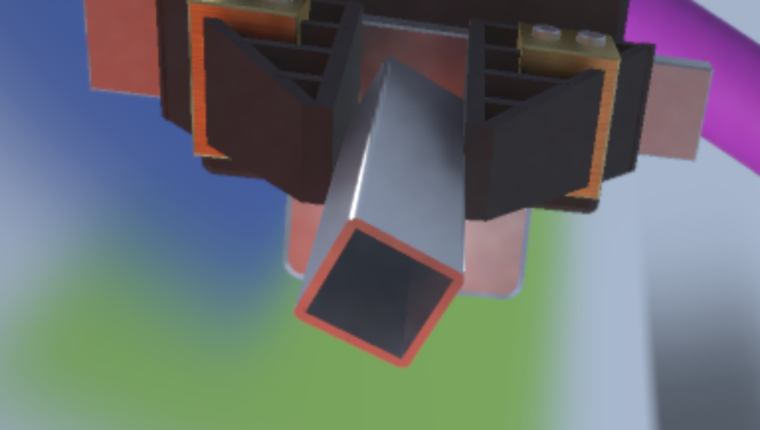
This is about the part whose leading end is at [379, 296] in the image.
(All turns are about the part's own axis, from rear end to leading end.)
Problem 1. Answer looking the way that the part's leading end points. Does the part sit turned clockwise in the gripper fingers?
no
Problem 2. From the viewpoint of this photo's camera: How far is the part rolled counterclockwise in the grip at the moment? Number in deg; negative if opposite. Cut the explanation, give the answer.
-25
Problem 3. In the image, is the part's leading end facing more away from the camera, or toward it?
toward
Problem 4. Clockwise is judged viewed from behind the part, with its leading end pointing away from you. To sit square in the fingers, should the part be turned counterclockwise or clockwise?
clockwise
